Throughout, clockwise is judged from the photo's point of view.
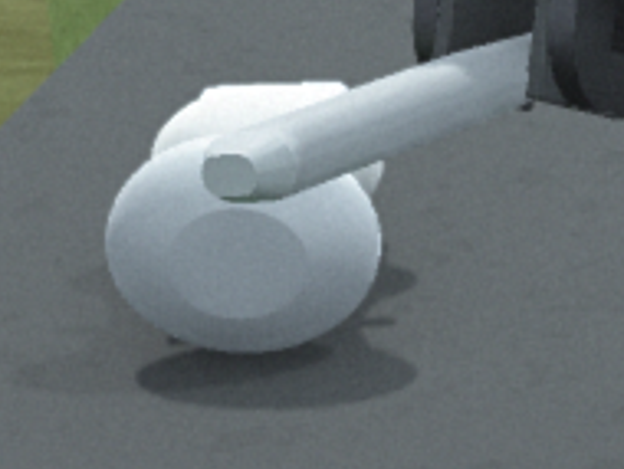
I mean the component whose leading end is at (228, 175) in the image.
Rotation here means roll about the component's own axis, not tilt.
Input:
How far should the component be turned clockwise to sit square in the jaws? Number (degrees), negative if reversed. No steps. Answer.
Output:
9
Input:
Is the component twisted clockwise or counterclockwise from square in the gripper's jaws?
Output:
counterclockwise
